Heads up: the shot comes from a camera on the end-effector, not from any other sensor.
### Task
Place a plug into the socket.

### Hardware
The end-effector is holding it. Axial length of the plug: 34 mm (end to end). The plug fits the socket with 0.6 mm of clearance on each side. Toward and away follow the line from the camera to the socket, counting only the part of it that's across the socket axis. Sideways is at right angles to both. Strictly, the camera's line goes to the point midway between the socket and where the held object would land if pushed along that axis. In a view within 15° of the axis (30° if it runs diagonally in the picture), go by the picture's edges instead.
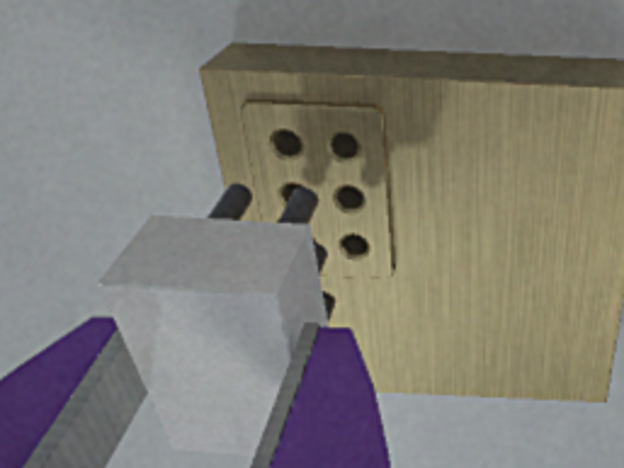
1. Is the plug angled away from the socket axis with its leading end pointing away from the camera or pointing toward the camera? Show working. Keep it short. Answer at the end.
Leading end at (284, 250)
30 mm back along its center line: (228, 362)
If it were straight, that would be at (230, 349)
The difference has a component of 13.4 px away from the camera
At about 4.61 px/mm, that's 13.4 / 4.61 = 2.9 mm
Its rear end leans asin(2.9 / 30) = 6° that way, so its leading end points toward the camera
Answer: Toward
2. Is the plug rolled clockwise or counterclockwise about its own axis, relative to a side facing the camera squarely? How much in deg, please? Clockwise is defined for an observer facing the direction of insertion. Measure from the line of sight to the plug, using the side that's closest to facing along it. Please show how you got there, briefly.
Across its leading end, its midline runs from (244, 247) to (324, 252)
Square to the camera, that would run from (245, 231) to (321, 268)
So it's rolled about 30° counterclockwise
Answer: 30° counterclockwise
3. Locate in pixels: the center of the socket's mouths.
(321, 198)
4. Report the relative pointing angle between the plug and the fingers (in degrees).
2
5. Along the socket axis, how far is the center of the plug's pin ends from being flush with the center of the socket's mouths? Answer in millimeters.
23.3 mm
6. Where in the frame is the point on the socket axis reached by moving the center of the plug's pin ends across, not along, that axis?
(292, 253)
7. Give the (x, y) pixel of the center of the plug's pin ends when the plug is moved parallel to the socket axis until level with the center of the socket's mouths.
(314, 195)
